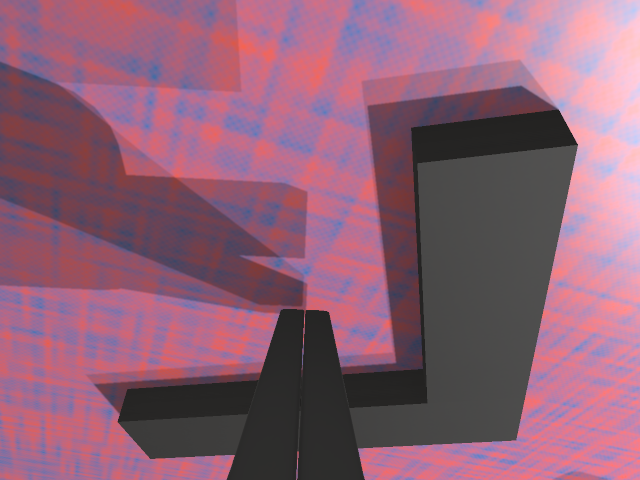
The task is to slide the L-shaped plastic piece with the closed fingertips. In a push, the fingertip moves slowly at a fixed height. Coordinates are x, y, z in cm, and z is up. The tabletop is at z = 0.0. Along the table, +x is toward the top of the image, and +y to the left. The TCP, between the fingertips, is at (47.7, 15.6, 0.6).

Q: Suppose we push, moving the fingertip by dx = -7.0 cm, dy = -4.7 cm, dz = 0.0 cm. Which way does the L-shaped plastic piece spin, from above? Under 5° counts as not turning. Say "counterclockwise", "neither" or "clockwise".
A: counterclockwise

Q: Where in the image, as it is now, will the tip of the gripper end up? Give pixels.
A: (447, 450)
